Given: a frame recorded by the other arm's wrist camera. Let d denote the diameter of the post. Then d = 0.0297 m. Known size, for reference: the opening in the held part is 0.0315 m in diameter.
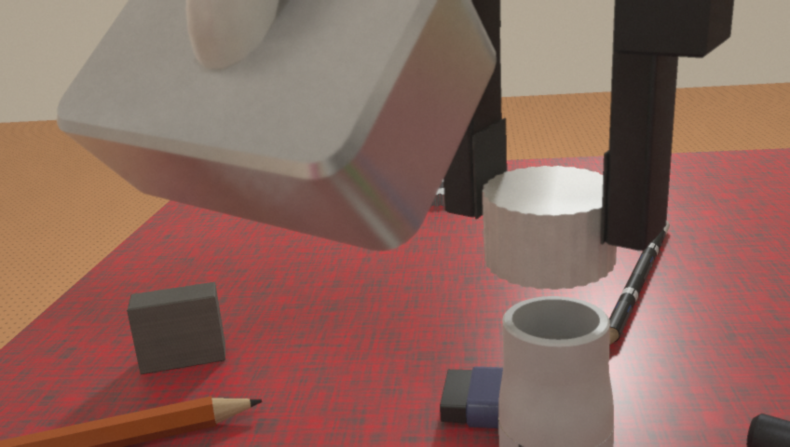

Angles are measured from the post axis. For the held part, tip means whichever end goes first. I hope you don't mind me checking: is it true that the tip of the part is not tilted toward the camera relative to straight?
Yes
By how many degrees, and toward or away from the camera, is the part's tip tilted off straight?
3 degrees, away from the camera.
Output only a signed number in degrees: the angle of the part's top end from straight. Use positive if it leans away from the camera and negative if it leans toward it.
-3
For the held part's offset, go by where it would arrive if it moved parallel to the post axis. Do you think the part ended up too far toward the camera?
No
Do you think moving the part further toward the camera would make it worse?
No
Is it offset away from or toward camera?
Away
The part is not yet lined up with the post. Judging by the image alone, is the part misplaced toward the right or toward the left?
Toward the left
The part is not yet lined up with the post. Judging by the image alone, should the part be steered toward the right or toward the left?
Toward the right
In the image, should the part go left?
No
